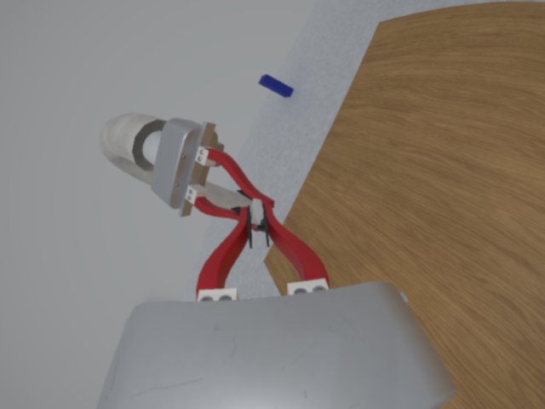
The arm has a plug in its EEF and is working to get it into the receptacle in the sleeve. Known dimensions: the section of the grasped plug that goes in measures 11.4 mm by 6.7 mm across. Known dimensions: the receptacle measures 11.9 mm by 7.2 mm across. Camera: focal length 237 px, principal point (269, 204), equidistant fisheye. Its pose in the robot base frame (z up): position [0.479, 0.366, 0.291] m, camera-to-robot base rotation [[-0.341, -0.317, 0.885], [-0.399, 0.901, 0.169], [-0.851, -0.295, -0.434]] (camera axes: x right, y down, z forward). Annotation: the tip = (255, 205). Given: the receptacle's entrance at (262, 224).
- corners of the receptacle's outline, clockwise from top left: (261, 217), (268, 219), (263, 230), (256, 228)
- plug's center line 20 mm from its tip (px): (257, 215)
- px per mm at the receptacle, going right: 1.1
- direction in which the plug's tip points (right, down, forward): [-0.11, -0.36, 0.93]
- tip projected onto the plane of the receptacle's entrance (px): (255, 205)
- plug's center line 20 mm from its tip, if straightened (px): (256, 215)
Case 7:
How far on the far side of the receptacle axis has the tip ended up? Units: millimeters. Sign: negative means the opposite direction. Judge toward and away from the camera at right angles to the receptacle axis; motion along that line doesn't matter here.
-19
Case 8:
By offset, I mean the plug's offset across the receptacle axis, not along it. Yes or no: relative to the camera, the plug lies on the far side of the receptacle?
No
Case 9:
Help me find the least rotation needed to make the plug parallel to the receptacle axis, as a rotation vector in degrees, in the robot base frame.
[0, 0, -2]
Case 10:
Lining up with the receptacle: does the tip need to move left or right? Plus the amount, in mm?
right, 4 mm
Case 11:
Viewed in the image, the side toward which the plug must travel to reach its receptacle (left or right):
Right
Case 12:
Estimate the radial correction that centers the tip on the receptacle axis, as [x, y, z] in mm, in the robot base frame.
[-0.3, 14.1, -13.0]
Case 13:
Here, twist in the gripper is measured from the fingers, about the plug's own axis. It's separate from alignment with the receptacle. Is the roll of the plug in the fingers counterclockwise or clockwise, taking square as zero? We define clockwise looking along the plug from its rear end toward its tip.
clockwise
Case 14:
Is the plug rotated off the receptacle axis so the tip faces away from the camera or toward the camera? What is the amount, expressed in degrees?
away, 2°
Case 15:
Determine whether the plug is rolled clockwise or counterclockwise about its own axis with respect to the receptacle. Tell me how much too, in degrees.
counterclockwise, 6°
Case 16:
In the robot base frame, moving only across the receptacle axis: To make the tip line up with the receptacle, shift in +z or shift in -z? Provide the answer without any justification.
-z
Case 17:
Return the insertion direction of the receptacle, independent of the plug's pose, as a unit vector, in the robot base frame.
[0.96, -0.17, -0.20]
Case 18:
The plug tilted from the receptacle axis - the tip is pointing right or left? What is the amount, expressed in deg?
left, 1°
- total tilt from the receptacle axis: 2°
